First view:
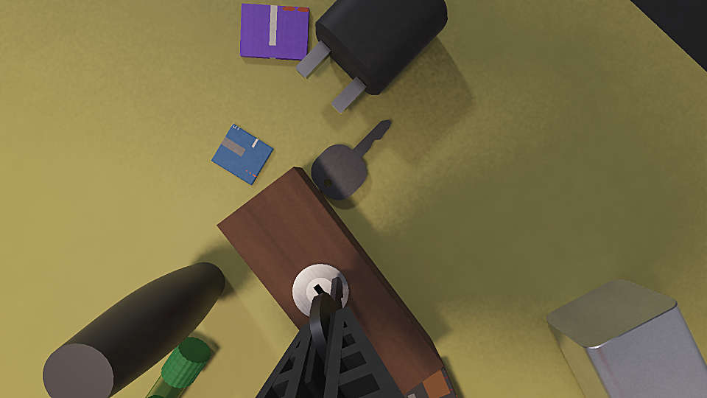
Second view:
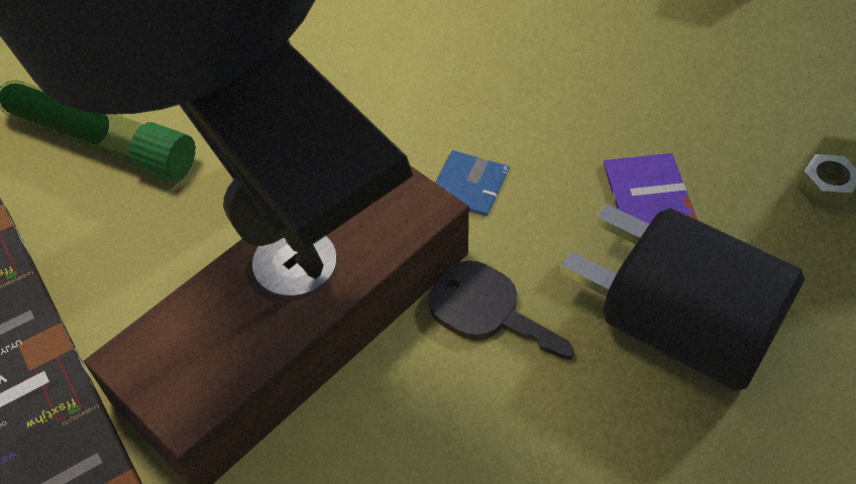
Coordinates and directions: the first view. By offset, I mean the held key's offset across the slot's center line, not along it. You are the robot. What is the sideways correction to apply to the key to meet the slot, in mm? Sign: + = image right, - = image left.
-7 mm

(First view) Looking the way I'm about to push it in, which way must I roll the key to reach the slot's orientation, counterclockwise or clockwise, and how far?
Counterclockwise, 11°.

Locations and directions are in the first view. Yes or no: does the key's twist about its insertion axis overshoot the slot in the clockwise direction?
Yes

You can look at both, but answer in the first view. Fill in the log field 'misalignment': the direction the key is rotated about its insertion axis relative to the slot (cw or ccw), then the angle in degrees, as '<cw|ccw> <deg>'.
cw 11

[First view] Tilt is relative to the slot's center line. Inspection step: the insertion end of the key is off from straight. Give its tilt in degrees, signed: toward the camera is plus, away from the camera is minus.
10°

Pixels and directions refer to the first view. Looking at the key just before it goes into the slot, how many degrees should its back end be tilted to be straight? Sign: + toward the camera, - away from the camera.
+10°

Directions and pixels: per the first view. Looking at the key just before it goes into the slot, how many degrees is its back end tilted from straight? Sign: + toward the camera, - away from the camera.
-10°

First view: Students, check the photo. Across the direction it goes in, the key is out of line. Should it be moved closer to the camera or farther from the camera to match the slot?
Farther

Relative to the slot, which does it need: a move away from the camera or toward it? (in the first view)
away

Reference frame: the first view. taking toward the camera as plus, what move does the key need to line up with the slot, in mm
-7 mm
